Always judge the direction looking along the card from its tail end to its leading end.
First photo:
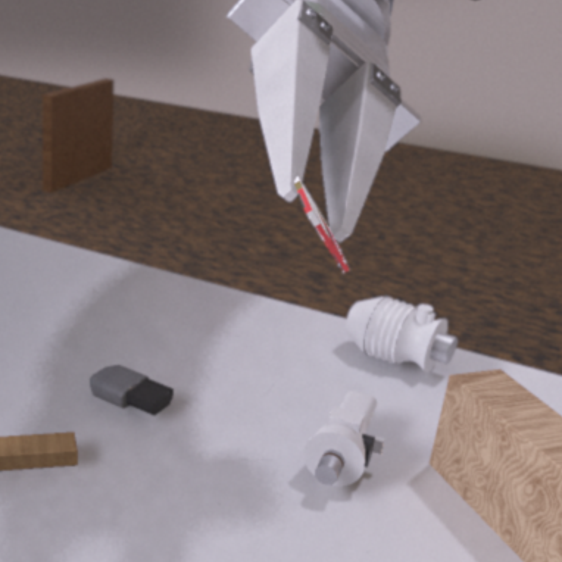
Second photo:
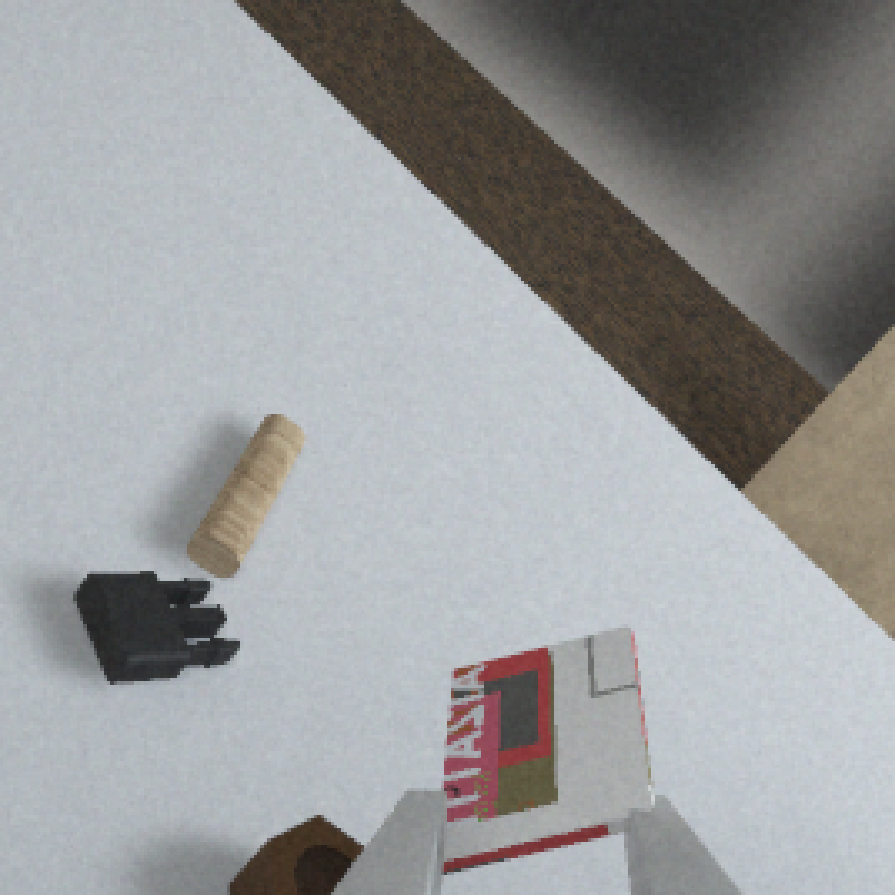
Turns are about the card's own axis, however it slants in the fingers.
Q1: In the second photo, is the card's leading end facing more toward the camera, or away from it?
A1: Away
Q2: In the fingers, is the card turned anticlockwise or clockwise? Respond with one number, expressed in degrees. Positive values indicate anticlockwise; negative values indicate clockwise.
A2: 18
